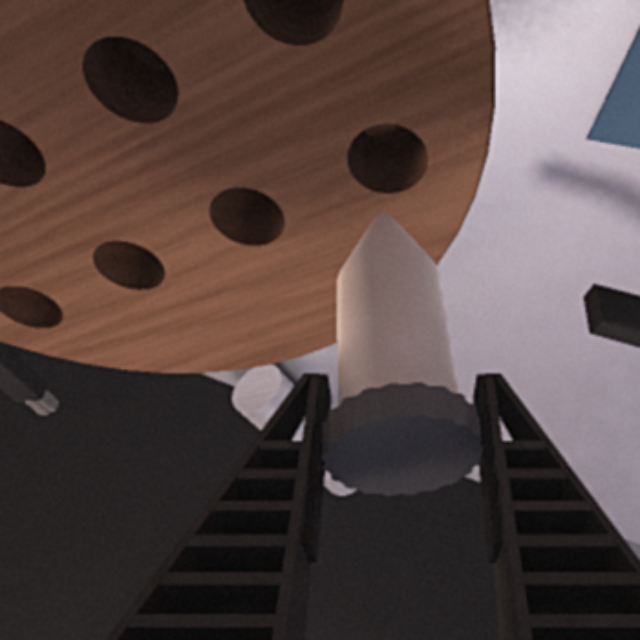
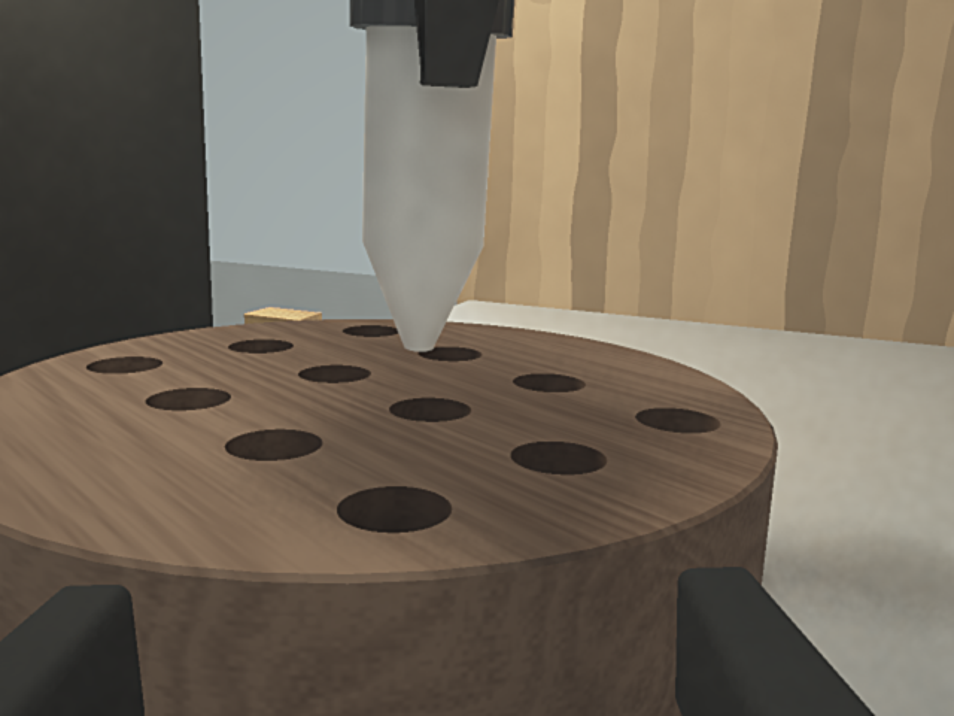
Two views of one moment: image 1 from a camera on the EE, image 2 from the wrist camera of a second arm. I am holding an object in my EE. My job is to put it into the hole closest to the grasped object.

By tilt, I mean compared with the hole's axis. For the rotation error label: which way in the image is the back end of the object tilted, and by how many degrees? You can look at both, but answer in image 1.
Right, 4°
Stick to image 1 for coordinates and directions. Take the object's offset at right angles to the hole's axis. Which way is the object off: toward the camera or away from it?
Toward the camera, 4 mm.
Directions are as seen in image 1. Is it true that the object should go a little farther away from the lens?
Yes
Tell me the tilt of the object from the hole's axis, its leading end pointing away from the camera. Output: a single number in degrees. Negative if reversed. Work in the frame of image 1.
1
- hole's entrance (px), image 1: (387, 160)
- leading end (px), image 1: (384, 223)
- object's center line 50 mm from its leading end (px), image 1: (398, 397)
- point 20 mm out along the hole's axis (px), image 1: (386, 205)
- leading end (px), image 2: (418, 347)
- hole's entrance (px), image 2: (394, 508)
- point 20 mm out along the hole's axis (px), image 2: (395, 411)
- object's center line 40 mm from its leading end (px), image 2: (427, 131)
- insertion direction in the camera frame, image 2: [-0.03, 0.97, 0.23]
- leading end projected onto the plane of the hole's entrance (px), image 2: (416, 505)
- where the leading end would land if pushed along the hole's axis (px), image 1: (386, 146)
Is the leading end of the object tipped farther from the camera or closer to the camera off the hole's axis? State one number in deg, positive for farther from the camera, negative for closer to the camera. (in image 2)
4
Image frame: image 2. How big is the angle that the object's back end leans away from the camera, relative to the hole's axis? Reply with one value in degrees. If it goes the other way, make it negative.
-4
